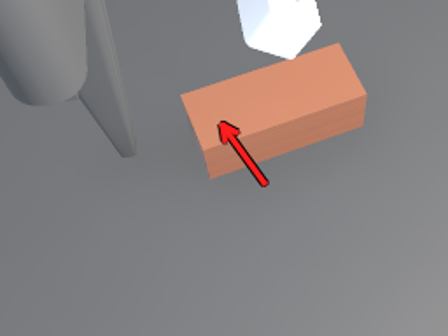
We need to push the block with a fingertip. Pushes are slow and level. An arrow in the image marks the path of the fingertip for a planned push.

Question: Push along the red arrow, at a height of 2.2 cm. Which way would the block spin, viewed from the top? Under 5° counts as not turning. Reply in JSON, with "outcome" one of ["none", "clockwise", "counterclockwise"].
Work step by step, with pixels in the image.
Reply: The push goes from [264, 183] to [222, 125].
In the image, it goes mostly up.
The center of mass is at [274, 111]. Projected to the push's height, it's at [273, 102].
The push's line passes left of the center of mass.
Pushing up, left of the center of mass, turns it clockwise.
Answer: {"outcome": "clockwise"}
